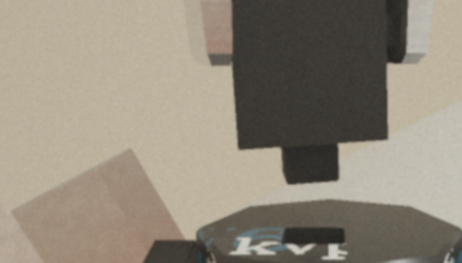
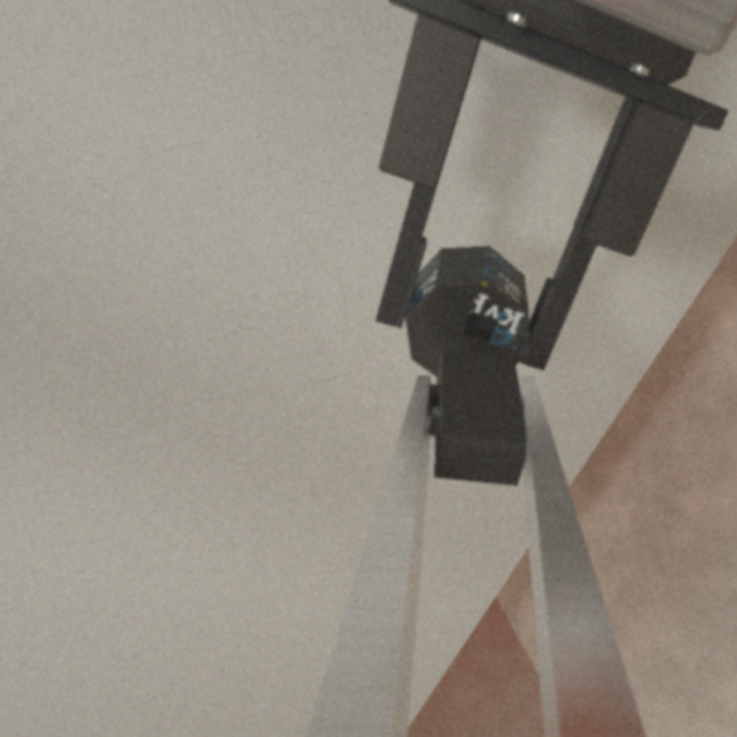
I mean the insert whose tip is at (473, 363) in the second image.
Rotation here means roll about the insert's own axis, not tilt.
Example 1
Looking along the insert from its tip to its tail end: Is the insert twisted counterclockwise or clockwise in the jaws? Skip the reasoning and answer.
Counterclockwise
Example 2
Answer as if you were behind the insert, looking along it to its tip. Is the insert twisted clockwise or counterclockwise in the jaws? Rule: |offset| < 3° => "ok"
Clockwise
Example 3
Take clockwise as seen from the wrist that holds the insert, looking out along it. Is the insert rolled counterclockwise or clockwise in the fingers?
Clockwise
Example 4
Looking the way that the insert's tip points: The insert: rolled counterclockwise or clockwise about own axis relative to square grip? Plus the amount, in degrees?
Clockwise, 10°
